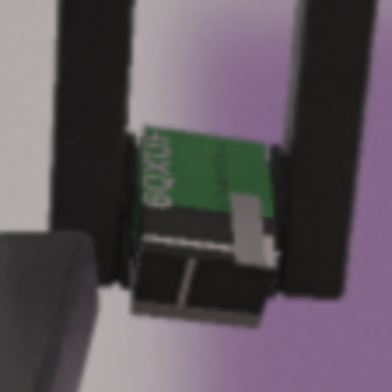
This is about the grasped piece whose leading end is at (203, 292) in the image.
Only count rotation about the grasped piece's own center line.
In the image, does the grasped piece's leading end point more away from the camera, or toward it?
toward
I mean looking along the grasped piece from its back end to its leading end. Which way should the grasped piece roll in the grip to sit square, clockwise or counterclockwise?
clockwise
